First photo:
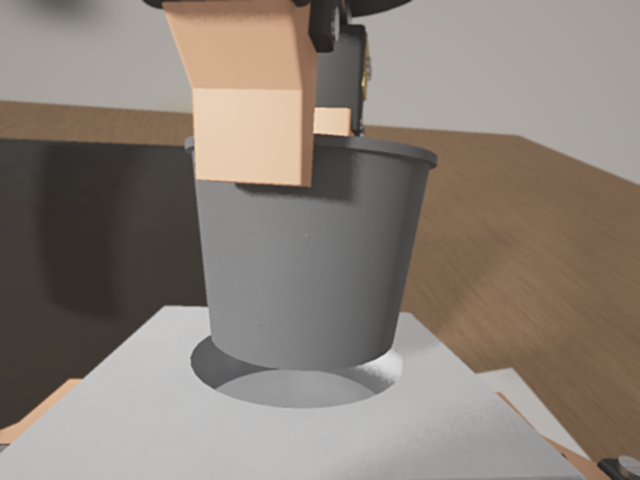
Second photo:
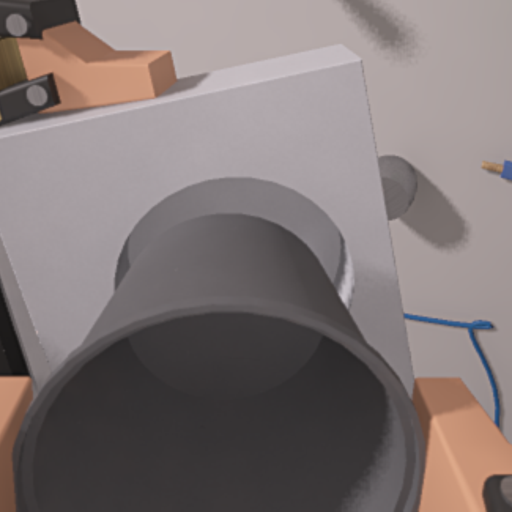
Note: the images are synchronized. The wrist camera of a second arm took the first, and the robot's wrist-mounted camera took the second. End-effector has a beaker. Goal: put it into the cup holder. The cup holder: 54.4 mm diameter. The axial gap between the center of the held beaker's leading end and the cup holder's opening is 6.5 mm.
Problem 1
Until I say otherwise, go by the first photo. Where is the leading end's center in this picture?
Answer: (303, 330)
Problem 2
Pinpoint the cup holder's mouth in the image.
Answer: (298, 351)
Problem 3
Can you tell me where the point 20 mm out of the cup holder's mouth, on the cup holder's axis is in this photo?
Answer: (302, 277)
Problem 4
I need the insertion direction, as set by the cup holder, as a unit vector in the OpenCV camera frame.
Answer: [-0.06, 0.99, 0.10]
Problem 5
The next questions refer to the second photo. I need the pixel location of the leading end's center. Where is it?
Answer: (227, 310)
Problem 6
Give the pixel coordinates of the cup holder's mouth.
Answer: (236, 289)
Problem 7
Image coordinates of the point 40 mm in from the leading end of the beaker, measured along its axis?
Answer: (224, 460)
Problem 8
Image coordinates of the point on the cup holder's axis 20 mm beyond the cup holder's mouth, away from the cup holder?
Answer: (236, 344)
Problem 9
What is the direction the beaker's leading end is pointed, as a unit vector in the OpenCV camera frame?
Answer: [-0.07, -0.26, 0.96]
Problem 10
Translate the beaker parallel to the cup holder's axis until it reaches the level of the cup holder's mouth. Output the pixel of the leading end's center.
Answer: (227, 294)
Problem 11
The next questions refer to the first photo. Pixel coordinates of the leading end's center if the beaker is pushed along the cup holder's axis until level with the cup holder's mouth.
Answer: (302, 354)
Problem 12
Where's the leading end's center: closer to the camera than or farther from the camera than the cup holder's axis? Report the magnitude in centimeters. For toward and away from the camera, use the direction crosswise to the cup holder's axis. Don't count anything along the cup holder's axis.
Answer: closer, 0.21 cm
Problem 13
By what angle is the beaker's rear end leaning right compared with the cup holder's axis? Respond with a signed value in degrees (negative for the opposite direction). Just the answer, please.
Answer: 0
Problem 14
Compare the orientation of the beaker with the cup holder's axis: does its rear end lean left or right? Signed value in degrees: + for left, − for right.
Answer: 0
